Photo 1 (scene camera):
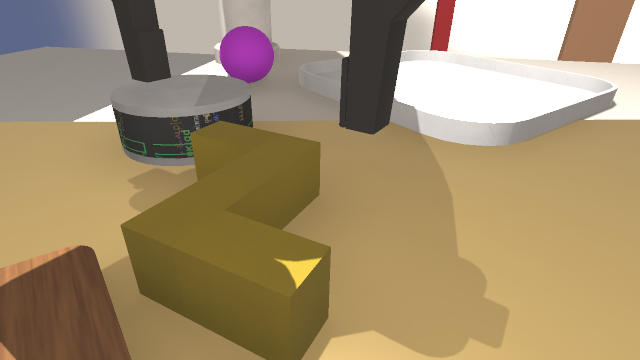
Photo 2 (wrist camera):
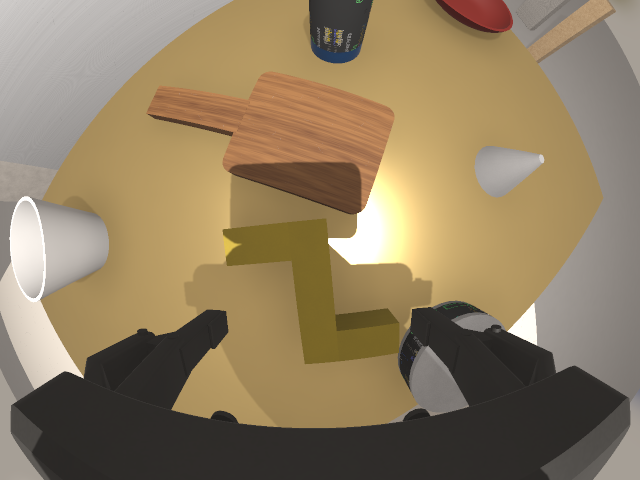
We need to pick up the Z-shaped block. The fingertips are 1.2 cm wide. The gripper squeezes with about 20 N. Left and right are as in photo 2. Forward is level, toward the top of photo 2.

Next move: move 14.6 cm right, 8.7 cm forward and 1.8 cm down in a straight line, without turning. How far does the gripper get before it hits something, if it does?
All the way
